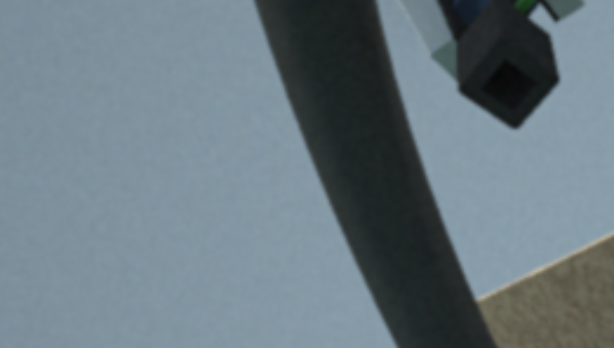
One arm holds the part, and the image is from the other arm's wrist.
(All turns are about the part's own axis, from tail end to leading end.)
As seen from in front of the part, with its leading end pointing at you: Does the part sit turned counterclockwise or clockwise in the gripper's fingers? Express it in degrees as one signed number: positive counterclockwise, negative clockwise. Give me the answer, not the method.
18

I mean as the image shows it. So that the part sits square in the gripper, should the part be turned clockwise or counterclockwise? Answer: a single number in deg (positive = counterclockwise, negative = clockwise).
-18
